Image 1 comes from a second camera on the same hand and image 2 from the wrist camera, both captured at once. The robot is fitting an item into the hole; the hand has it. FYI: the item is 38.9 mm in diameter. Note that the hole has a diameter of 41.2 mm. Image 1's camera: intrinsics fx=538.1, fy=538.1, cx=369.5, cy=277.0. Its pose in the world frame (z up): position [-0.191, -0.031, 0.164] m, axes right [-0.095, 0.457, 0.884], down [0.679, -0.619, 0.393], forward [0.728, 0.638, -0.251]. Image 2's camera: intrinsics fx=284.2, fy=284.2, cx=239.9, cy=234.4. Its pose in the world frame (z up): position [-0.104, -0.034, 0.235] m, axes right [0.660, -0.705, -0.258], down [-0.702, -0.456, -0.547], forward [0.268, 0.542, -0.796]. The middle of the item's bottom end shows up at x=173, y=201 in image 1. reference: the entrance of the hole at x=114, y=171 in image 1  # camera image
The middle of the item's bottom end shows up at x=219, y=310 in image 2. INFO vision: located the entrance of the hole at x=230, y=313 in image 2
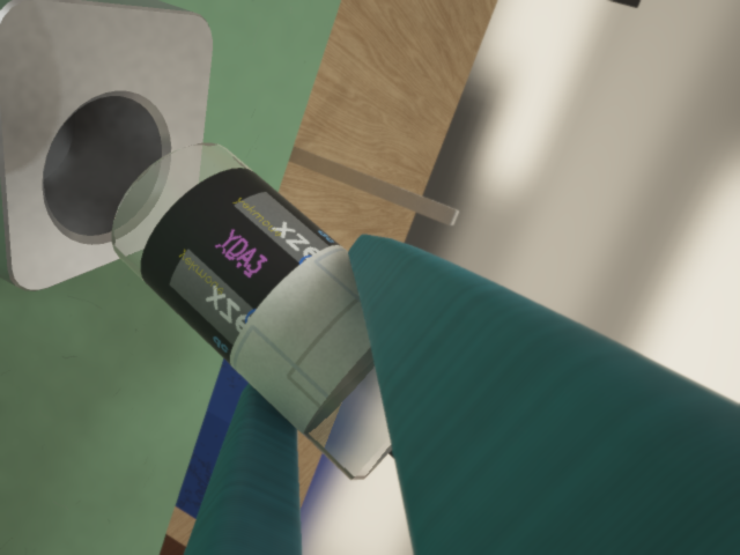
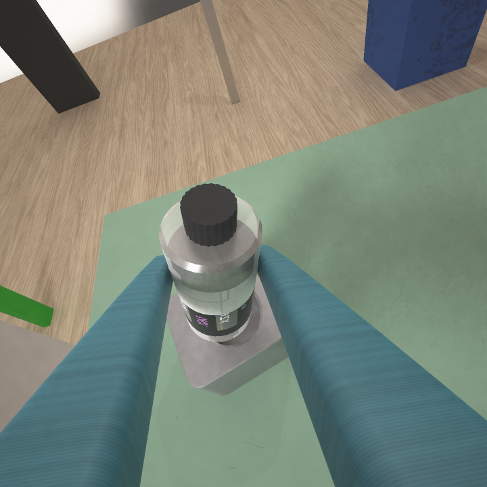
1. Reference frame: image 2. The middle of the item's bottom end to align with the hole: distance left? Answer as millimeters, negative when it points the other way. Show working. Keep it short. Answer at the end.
Leading end at x=219, y=310, hole at x=230, y=313
Gap along the axis ≈ 26.2 mm
Pushed straight in, it lands at x=231, y=323
Its miss has a component of 0.9 px right
Scale that way ≈ 1.4 px/mm
Offset = 0.9 / 1.4 = 0.6 mm
Answer: 0.6

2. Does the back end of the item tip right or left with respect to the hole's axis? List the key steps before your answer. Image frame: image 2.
Leading end at x=219, y=310
50 mm back along its center line: x=215, y=268
If it were straight, that would be at x=184, y=273
The difference has a component of 28.4 px right
At about 2.03 px/mm, that's 28.4 / 2.03 = 14.0 mm
Its back end leans asin(14.0 / 50) = 16° that way, so its leading end points left
Answer: right

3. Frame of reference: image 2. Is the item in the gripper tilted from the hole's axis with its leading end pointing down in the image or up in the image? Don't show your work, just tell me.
down

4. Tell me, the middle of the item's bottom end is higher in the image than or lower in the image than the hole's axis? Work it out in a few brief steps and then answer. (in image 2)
Leading end at x=219, y=310, hole at x=230, y=313
Gap along the axis ≈ 26.2 mm
Pushed straight in, it lands at x=231, y=323
Its miss has a component of 9.4 px down in the image
Scale that way ≈ 1.45 px/mm
Offset = 9.4 / 1.45 = 6.5 mm
Answer: lower
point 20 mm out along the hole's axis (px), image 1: x=170, y=196
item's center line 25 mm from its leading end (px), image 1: x=240, y=262
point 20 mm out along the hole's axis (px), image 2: x=221, y=303
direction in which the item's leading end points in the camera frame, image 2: [-0.02, 0.60, 0.80]
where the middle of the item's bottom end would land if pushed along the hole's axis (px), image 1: x=97, y=166
